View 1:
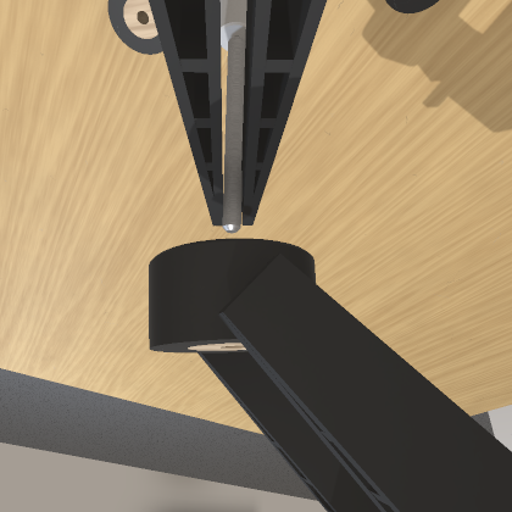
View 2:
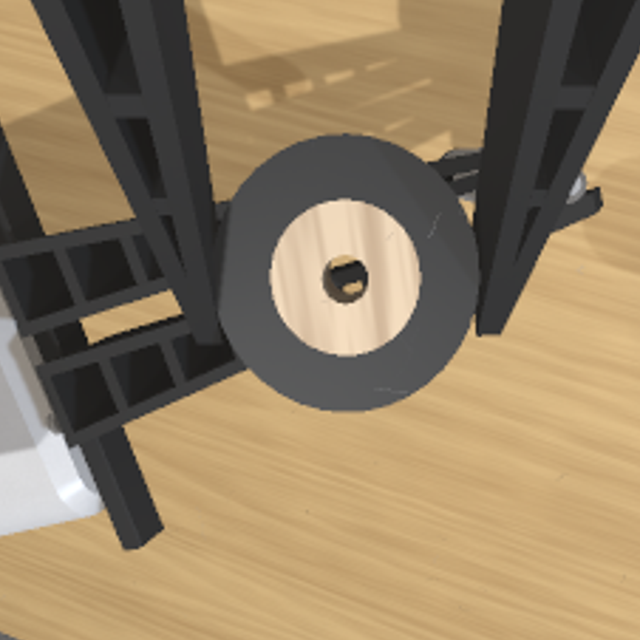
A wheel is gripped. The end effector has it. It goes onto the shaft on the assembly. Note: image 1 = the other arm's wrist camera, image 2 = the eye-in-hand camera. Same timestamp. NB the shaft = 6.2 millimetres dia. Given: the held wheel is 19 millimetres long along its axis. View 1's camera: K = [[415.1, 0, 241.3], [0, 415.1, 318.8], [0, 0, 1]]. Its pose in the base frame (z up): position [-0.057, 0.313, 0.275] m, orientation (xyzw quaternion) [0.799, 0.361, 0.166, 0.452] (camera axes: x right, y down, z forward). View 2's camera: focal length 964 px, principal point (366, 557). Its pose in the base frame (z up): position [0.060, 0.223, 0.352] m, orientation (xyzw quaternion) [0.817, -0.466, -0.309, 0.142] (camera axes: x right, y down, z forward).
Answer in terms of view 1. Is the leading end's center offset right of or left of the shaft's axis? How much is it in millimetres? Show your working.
Leading end at (231, 264), shaft at (231, 231)
Gap along the axis ≈ 20.5 mm
Pushed straight on, it lands at (234, 178)
Its miss has a component of 1.3 px right
Scale that way ≈ 3.53 px/mm
Offset = 1.3 / 3.53 = 0.4 mm
=> Right, 0.4 mm
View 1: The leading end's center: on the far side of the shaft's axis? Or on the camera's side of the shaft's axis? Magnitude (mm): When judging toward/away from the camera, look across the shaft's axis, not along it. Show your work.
View 1: leading end at (231, 264), shaft at (231, 231)
View 2: leading end at (350, 271), shaft at (571, 184)
Let g be the gap along the axis, d the offset away from view 1's camera, and s the offset to the right in view 1
s ≈ 0.4 mm
In view 1 it looks 7.4 mm out along the axis: 0.95 g + 0.3 d = 7.4
In view 2 it looks -31.9 mm out along the axis: 0.24 g + 0.89 d - 0.38 s = -31.9
Solving: g = 20.8 mm, d = -41.3 mm
=> Camera's side, 41.3 mm
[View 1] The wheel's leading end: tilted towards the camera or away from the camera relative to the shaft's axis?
Away
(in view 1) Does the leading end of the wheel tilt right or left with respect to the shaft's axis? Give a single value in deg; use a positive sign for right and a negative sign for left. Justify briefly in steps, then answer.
Leading end at (231, 264)
10 mm back along its center line: (233, 307)
If it were straight, that would be at (230, 307)
The difference has a component of 2.7 px right
At about 4.41 px/mm, that's 2.7 / 4.41 = 0.6 mm
Its back end leans asin(0.6 / 10) = 3° that way, so its leading end points left
=> -3
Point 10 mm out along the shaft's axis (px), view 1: (230, 261)
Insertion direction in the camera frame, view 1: [0.03, -1.00, 0.09]
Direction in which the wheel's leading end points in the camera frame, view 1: [-0.04, -0.99, 0.14]
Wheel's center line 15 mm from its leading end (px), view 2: (346, 277)
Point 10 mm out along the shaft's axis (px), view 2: (586, 186)
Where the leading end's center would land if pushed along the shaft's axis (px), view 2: (346, 258)
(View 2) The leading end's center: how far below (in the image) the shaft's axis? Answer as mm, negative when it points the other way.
12.2
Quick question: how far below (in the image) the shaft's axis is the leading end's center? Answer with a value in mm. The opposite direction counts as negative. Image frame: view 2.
12.2
